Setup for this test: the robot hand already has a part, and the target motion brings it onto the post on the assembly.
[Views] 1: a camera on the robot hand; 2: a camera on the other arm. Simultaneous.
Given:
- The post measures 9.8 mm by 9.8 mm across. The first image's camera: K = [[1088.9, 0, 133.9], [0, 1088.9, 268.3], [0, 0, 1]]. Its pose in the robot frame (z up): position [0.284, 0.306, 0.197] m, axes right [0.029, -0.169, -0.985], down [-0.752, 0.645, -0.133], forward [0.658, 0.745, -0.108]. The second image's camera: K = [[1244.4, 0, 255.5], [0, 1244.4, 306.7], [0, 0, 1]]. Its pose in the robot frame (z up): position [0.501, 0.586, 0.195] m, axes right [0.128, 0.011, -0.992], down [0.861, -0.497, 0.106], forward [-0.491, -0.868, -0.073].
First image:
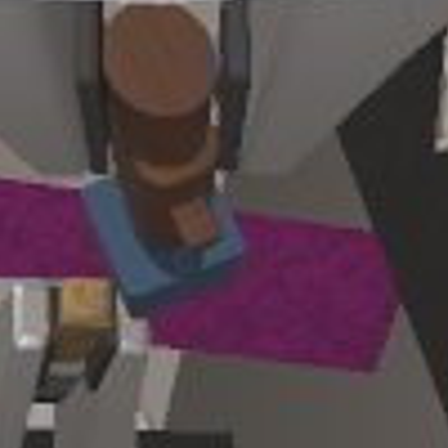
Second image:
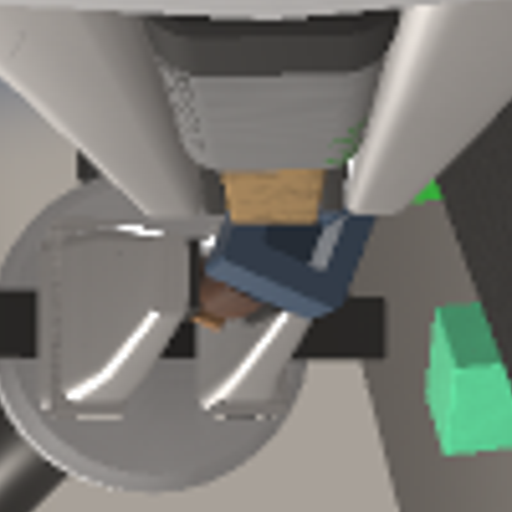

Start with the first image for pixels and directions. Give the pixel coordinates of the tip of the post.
[89, 299]
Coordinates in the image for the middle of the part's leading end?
[163, 248]
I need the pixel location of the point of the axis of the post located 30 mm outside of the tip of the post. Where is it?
[121, 253]
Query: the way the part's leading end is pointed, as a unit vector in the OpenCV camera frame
[0.03, 0.30, 0.95]
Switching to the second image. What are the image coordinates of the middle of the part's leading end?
[305, 225]
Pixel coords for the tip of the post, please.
[274, 182]
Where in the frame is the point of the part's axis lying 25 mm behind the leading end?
[263, 253]
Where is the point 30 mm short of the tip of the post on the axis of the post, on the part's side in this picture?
[275, 230]
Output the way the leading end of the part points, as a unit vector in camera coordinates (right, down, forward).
[0.24, -0.12, -0.96]
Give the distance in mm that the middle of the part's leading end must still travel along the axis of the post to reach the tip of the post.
Hard to tell from this far: roughly 25 to 47 mm. A closer look would help.
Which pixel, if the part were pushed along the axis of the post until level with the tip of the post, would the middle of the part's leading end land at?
[313, 156]
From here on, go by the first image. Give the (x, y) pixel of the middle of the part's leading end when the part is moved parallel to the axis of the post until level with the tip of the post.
[110, 314]
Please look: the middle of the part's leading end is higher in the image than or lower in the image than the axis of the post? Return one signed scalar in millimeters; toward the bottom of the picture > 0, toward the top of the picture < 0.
3
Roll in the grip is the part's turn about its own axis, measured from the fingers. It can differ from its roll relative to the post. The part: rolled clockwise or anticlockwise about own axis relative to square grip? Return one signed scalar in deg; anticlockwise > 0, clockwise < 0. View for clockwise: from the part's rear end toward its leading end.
22.9
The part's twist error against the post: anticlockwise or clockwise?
The twist error is anticlockwise.
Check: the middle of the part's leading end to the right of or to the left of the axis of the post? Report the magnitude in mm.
4 mm right
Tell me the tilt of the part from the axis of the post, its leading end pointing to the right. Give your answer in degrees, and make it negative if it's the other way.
14.6
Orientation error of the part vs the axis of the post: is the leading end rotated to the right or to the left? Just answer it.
Right
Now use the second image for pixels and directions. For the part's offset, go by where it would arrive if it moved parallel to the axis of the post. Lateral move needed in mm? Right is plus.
-4 mm
